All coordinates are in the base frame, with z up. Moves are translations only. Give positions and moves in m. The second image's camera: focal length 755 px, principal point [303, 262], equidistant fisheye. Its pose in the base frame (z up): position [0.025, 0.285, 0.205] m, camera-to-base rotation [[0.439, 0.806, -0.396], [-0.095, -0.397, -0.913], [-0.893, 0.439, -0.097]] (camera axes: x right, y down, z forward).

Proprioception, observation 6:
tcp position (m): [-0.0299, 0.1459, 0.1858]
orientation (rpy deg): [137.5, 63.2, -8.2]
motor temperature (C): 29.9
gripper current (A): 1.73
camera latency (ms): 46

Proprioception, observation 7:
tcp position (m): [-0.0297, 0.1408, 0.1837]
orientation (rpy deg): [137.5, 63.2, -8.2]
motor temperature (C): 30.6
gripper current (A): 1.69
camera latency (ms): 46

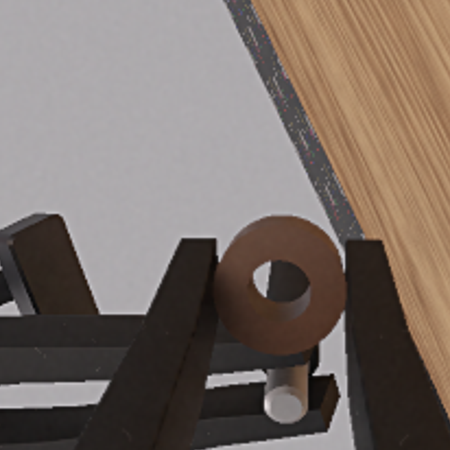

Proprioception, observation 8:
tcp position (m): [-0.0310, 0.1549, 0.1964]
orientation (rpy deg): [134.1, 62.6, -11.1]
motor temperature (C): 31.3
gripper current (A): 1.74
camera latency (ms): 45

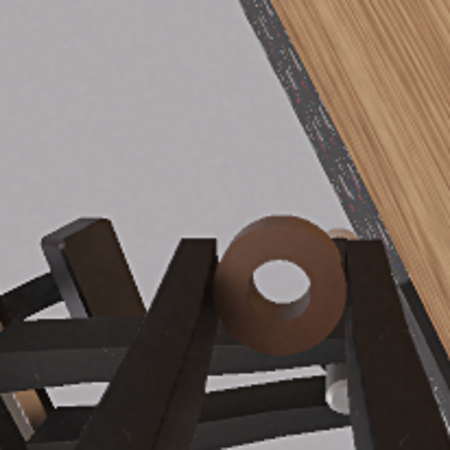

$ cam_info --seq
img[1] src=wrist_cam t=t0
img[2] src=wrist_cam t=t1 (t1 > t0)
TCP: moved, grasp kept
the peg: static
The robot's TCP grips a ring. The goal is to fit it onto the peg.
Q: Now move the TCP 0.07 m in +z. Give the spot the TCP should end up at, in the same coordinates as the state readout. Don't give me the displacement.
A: [-0.0310, 0.1549, 0.2664]
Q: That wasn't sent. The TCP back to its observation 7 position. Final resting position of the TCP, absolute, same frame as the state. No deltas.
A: [-0.0297, 0.1408, 0.1837]
